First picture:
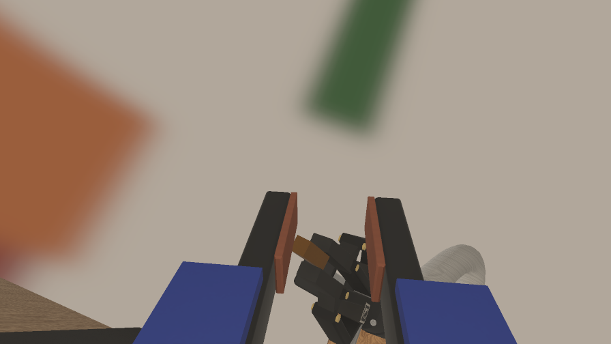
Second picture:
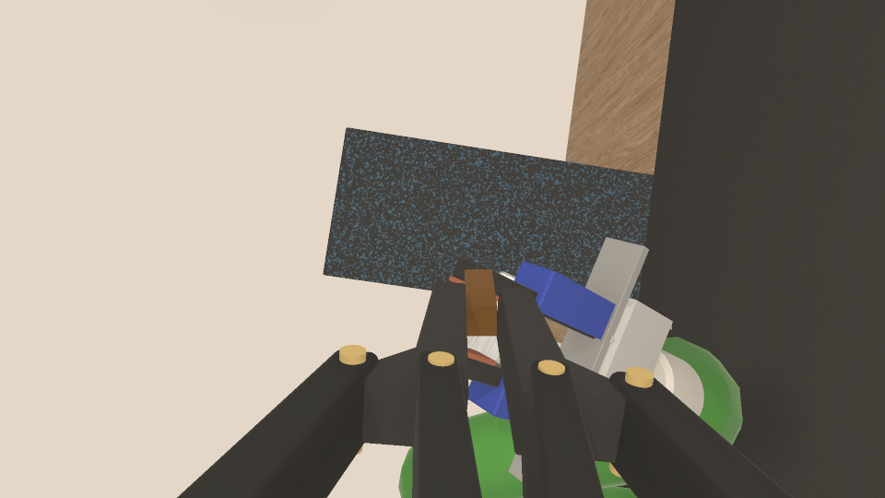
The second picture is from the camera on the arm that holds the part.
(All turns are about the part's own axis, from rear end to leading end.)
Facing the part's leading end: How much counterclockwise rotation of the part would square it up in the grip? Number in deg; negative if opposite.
6
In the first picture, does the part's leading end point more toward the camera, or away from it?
toward
